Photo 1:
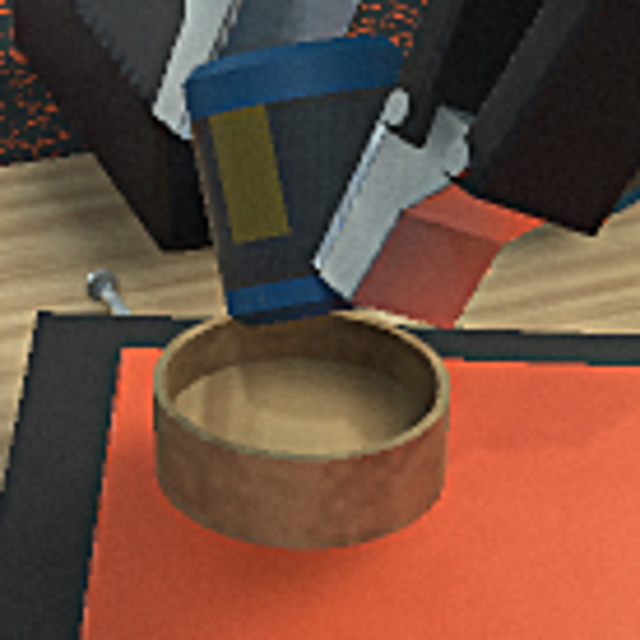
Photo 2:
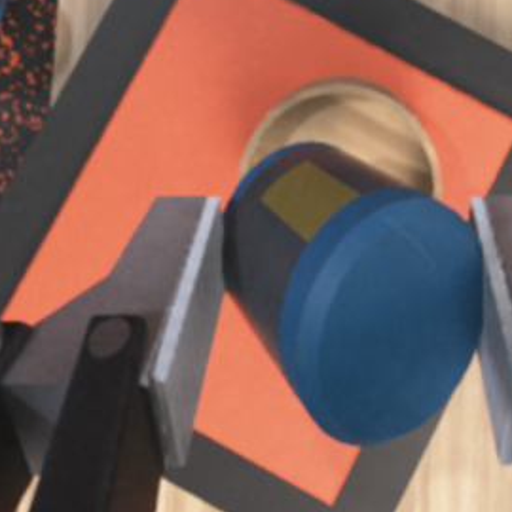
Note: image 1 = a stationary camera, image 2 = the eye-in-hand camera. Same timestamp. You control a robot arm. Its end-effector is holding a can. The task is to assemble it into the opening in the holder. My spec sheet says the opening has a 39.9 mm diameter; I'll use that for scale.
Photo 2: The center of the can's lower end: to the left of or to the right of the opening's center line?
left
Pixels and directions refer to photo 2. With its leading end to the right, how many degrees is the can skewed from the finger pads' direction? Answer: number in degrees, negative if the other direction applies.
-31
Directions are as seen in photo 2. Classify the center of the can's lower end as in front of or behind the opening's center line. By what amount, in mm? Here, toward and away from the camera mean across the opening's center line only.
3.0 mm behind
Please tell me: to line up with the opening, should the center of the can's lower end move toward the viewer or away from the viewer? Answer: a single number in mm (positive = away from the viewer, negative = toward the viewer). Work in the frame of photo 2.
-3.0
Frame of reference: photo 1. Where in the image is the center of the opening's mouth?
(303, 379)
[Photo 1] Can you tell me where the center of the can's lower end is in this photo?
(340, 311)
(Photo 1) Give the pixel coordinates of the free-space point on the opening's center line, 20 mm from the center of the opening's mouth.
(304, 257)
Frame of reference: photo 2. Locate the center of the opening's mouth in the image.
(339, 188)
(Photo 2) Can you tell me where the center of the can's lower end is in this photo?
(295, 224)
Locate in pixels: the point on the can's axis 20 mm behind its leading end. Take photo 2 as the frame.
(350, 273)
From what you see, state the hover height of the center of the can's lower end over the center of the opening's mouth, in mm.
15.0
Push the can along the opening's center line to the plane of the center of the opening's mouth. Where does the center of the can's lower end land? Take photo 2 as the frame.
(302, 196)
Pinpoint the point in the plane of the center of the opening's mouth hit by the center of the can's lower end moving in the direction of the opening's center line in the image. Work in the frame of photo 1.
(338, 402)
